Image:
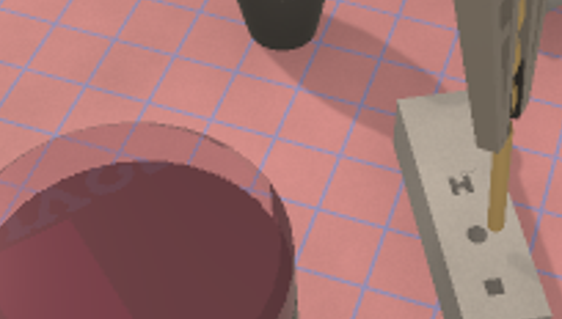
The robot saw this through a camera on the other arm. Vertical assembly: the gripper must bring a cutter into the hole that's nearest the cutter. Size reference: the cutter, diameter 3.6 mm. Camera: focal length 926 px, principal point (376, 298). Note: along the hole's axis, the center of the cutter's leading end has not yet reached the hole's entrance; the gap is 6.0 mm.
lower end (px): (495, 226)
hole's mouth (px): (477, 234)
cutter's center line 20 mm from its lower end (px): (501, 157)
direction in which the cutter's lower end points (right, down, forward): [0.05, 0.59, 0.80]
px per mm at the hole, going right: 4.7
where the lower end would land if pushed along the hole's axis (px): (491, 242)
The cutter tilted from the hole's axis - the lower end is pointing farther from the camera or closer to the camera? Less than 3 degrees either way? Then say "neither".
closer
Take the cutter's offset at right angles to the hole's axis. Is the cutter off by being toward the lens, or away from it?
Toward the lens, 1 mm.
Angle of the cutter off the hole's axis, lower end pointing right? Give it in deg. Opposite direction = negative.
7
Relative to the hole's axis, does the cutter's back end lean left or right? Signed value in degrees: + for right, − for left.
-7
